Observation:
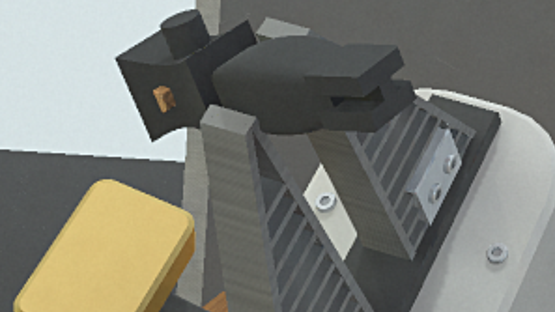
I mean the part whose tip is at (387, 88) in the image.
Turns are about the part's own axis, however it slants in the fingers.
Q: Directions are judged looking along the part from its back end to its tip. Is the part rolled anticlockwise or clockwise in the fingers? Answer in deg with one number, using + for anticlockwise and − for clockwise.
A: 25

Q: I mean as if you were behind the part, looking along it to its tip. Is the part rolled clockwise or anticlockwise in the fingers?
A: anticlockwise
